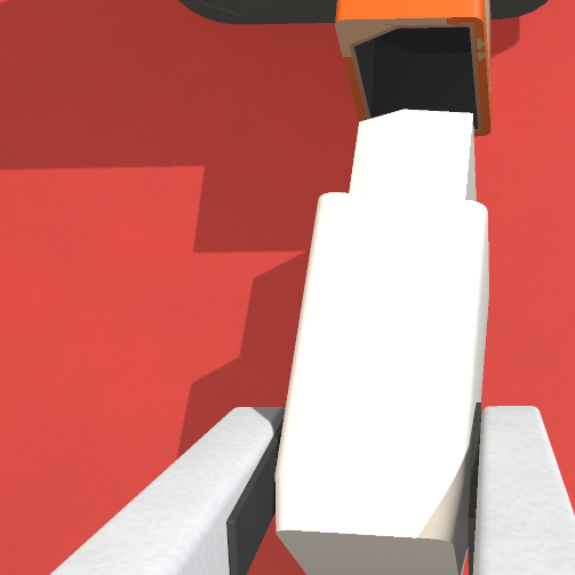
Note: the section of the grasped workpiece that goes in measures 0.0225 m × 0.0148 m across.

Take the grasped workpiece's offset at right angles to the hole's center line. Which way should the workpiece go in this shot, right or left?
It should go left.

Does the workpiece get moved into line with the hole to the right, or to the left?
left

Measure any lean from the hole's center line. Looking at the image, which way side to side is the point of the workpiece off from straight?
Right

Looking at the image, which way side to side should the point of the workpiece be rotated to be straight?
Left

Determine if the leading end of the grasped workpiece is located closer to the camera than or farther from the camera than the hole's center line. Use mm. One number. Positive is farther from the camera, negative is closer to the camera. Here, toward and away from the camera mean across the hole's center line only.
4.8

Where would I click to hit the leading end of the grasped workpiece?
[420, 156]

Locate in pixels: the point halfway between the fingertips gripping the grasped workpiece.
[387, 430]

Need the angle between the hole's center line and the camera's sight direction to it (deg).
53.5

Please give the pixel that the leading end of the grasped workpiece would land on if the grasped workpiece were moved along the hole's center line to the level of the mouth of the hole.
[422, 103]

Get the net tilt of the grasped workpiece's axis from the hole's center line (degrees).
3.9
